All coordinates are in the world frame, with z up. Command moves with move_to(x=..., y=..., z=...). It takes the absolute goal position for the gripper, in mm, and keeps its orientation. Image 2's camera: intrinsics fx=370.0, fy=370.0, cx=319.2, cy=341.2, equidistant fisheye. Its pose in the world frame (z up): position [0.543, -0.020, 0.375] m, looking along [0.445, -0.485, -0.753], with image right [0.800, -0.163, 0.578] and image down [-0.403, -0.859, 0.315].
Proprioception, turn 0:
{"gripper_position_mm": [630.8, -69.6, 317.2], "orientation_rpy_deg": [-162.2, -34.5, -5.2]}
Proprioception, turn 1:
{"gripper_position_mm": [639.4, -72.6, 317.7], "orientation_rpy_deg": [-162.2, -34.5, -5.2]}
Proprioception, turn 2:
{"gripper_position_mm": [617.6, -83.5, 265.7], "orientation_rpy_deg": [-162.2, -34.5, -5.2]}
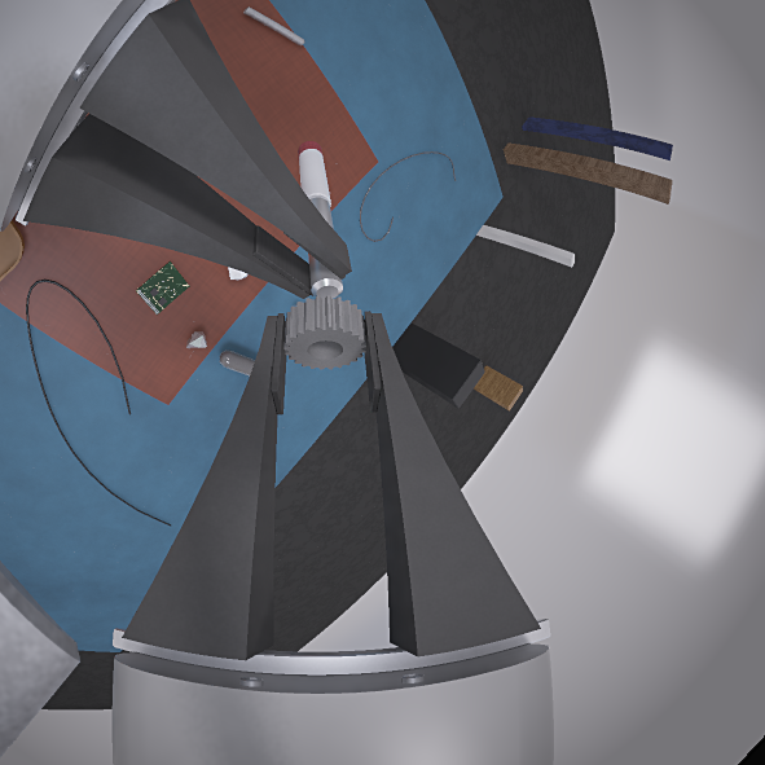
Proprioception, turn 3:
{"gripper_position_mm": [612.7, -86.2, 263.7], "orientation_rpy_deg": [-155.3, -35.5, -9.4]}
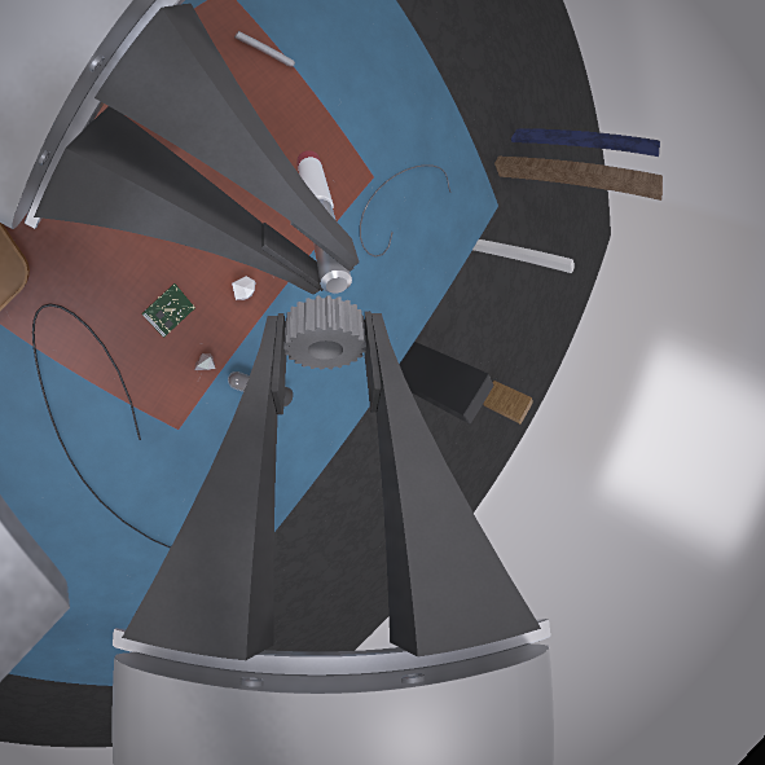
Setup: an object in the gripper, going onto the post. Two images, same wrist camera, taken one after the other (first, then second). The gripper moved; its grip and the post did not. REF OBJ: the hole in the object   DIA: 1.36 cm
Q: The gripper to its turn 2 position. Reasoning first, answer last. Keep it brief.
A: Now at [612.7, -86.2, 263.7]
Move by [4.9, 2.7, 2.0]
x: 612.7 + 4.9 = 617.6
y: -86.2 + 2.7 = -83.5
z: 263.7 + 2.0 = 265.7
Answer: move_to(x=617.6, y=-83.5, z=265.7)
